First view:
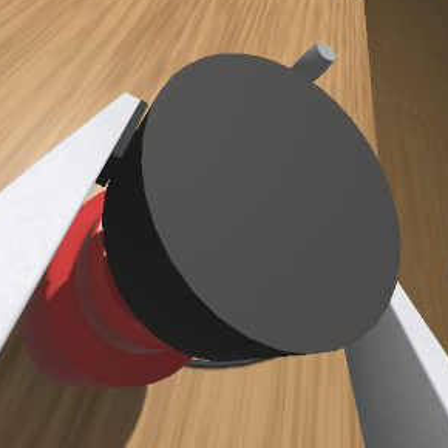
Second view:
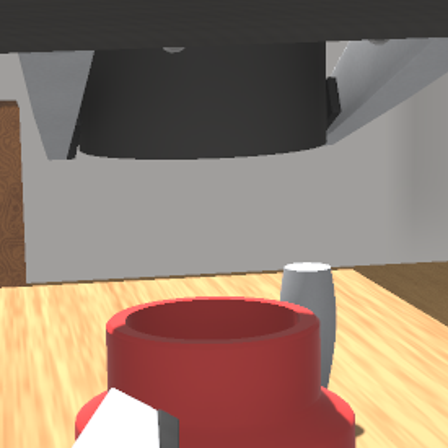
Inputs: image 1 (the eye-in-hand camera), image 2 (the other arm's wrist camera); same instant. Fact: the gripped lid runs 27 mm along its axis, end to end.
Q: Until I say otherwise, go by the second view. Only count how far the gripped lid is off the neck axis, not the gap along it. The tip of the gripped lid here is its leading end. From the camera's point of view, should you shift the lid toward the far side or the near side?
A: The far side
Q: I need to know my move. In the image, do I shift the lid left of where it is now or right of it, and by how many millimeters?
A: Right of it, 1 mm
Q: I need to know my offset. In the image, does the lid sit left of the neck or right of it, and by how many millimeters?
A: Left of it, 1 mm
